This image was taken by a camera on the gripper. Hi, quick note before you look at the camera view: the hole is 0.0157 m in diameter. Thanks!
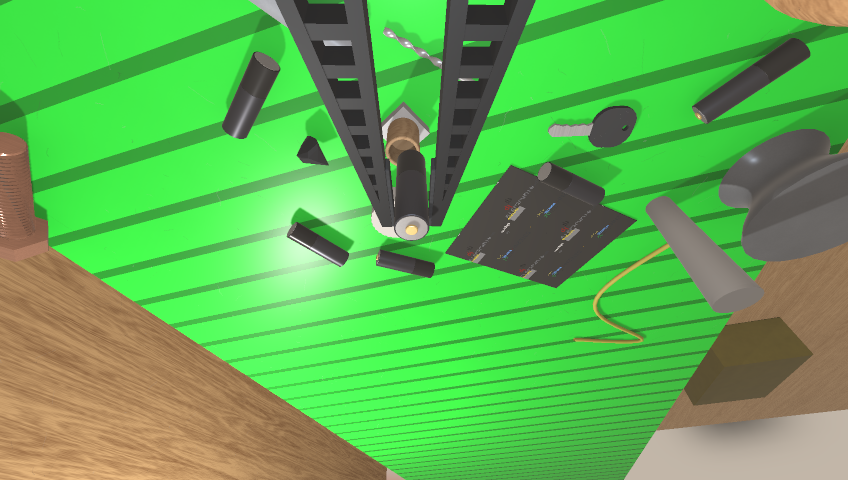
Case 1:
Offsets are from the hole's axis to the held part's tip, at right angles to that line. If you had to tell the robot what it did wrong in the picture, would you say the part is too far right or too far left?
I'd say it's too far right.
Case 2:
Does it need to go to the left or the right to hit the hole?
left
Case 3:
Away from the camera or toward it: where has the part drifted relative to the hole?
Toward it
